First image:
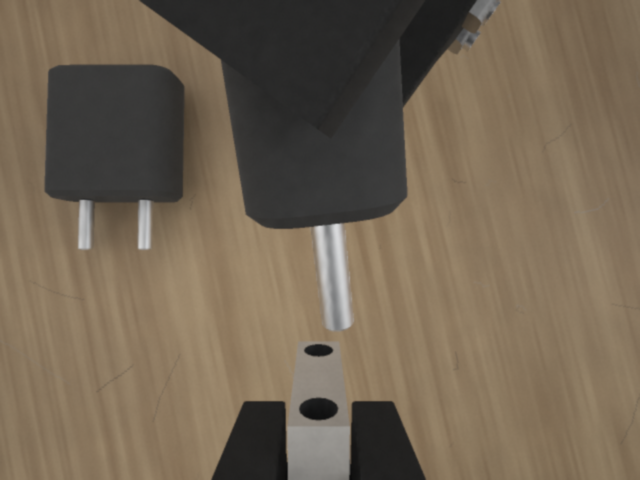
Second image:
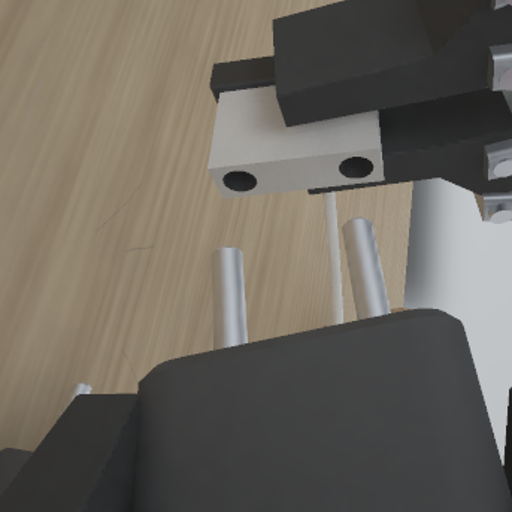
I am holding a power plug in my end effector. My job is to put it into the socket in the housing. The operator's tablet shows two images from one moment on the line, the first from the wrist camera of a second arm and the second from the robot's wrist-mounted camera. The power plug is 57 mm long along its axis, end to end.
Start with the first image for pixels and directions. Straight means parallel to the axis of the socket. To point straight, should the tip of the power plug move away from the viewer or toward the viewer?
toward
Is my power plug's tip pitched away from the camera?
Yes.
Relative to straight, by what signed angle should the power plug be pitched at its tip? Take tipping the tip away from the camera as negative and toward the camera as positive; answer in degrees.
+7°
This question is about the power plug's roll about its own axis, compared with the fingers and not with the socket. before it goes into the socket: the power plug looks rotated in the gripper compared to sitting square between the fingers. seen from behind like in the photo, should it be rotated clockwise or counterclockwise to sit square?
clockwise
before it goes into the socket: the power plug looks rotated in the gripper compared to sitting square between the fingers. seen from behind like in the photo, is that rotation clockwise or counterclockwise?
counterclockwise
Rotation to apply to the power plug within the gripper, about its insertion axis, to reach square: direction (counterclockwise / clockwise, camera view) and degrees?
clockwise, 11°
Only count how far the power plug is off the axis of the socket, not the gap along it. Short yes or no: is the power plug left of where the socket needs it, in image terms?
No
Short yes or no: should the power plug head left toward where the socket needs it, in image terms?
Yes
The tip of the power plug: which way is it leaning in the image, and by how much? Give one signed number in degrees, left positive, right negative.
-6°
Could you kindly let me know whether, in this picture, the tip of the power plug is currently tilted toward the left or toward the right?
The tip is tilted toward the right.
